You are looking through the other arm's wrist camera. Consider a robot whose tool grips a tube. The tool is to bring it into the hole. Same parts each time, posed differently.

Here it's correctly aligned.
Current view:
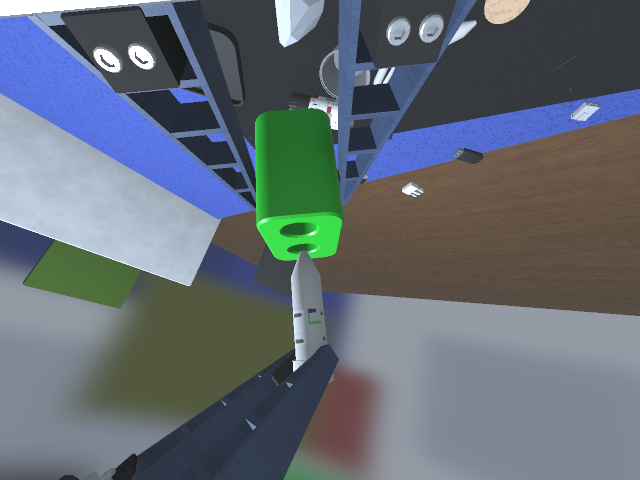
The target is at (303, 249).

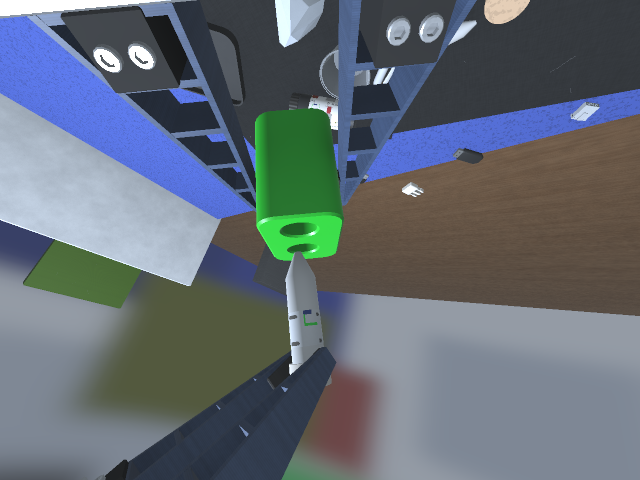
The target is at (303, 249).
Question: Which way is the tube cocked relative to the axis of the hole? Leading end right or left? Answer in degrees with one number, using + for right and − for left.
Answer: -2

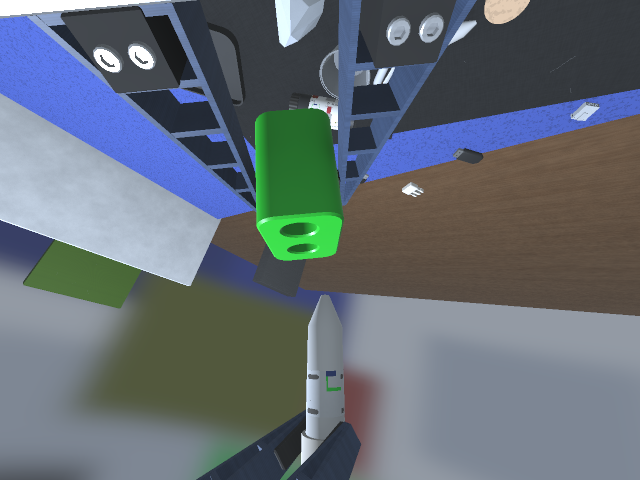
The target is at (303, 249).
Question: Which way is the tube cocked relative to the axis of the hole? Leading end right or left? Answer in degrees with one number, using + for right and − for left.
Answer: 6

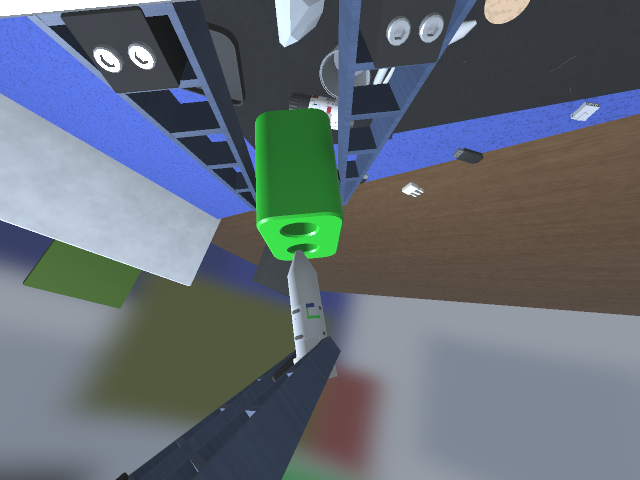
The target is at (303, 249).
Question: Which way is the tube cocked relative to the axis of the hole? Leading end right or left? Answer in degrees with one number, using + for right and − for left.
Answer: -3

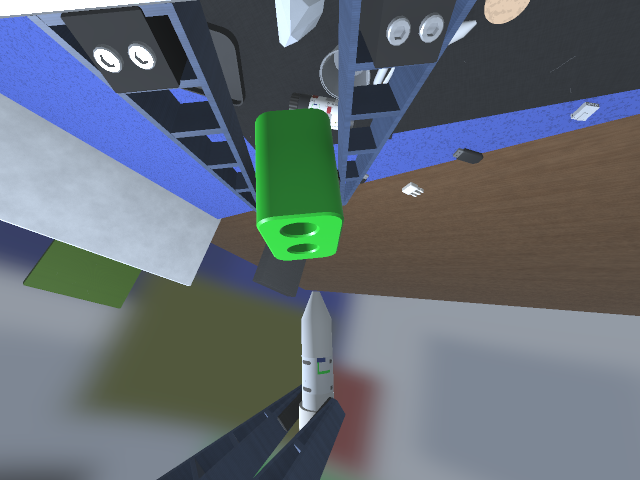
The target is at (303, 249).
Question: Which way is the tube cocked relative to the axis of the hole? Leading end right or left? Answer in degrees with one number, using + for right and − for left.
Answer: 4

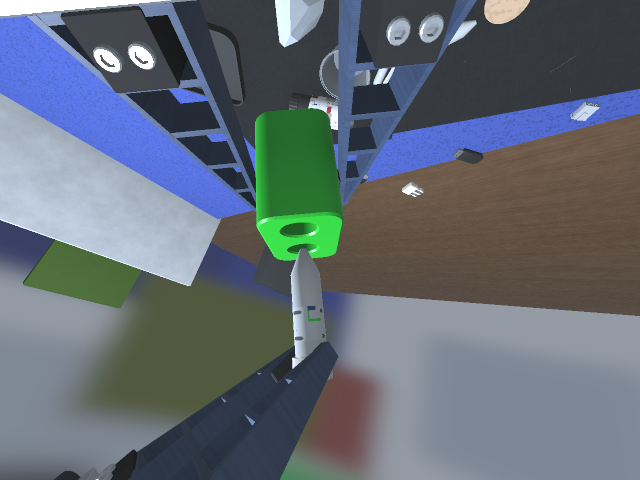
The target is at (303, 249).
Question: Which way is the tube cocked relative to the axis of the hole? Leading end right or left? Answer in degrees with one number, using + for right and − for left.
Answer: 0

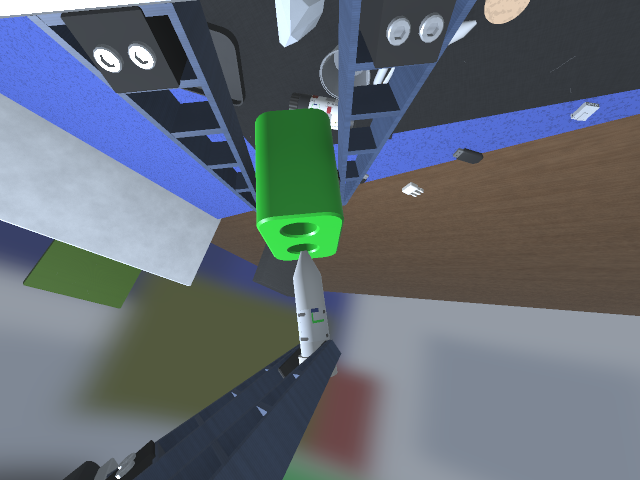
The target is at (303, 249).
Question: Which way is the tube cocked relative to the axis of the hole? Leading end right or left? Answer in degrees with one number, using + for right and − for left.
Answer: -2
